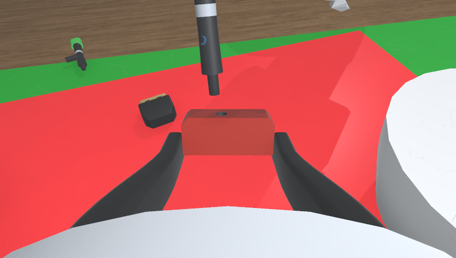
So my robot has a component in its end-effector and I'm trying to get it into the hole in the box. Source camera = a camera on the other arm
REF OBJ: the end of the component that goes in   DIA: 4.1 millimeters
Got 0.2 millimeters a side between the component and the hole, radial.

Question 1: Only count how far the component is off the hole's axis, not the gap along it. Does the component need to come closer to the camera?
No.
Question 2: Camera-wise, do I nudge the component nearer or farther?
farther
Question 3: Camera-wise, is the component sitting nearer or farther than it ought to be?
nearer
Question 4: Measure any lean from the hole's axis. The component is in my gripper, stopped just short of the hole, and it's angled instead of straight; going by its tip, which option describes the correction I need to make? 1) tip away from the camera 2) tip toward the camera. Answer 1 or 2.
2
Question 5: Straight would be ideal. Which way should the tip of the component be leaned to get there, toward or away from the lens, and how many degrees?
Toward the lens, 4.1°
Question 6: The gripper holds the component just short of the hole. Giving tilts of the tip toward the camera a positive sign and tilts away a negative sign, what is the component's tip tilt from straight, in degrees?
-4.1°
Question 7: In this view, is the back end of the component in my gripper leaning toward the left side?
Yes
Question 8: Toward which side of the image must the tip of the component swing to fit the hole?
Left
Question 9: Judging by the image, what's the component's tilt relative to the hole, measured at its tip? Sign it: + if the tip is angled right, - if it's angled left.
4.5°
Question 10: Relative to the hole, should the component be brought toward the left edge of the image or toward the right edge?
It should be brought toward the right edge.
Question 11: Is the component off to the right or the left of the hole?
It's off to the left.
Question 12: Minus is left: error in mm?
-3 mm
